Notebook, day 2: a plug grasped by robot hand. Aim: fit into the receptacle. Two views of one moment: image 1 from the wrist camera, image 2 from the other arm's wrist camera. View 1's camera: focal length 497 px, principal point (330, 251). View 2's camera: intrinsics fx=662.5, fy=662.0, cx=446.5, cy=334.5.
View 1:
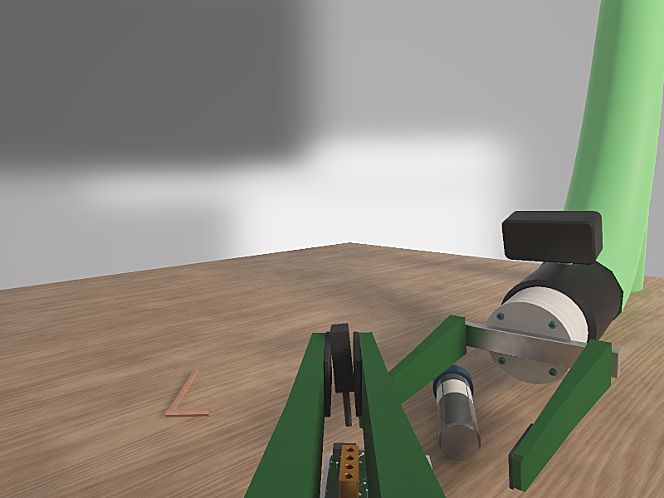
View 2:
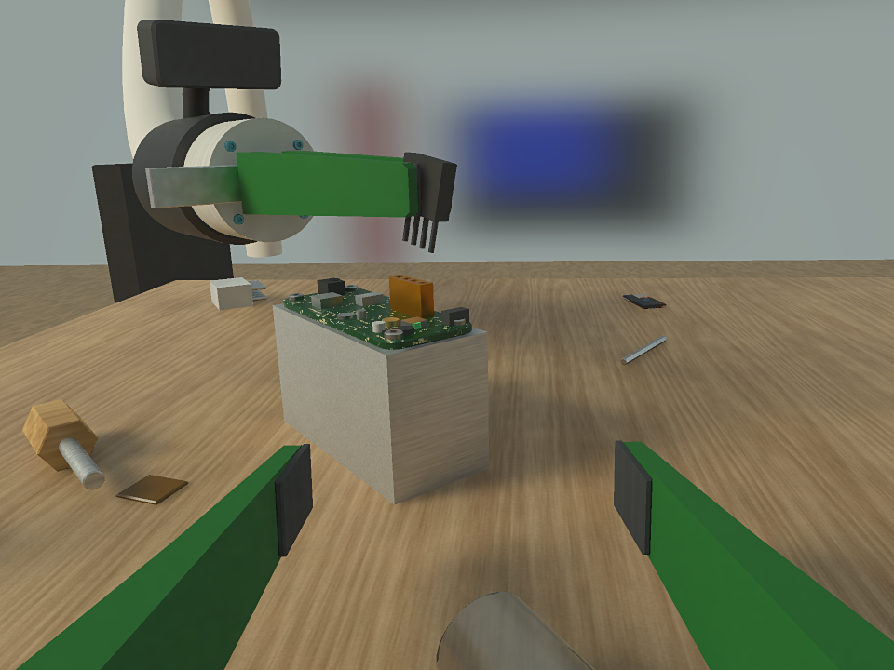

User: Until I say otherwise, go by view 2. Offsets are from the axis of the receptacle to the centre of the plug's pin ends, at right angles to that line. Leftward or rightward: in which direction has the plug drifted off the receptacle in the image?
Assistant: Rightward
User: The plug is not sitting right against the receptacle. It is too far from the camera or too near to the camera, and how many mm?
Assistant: Too near to the camera, by 4.2 mm.
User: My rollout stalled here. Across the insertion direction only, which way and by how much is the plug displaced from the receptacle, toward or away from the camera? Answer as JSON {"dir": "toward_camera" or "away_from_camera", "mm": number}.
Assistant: {"dir": "toward_camera", "mm": 4.2}
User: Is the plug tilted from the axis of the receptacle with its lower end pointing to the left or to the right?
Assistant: left
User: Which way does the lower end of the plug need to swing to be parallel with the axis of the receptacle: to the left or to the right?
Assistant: right
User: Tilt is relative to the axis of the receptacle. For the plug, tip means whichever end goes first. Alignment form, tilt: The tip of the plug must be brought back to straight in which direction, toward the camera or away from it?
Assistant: The tip must be brought back 5° toward the camera.
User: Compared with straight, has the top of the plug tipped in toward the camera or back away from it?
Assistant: It has tipped 5 degrees in toward the camera.
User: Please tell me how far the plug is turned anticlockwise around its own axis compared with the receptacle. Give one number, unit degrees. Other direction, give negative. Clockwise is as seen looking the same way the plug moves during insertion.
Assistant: +3
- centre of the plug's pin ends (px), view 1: (348, 418)
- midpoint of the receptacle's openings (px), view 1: (349, 461)
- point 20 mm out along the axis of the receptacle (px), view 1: (348, 404)
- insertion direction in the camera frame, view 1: [0.02, 0.99, 0.14]
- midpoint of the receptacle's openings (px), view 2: (410, 279)
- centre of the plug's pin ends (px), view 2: (417, 246)
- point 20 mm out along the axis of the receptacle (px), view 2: (408, 223)
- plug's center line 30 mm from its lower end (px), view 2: (430, 159)
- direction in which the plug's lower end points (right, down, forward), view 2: [-0.15, 0.93, 0.34]
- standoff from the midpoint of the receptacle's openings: 12.5 mm
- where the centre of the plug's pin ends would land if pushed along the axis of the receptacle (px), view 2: (419, 281)
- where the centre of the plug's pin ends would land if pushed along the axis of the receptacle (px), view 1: (349, 453)
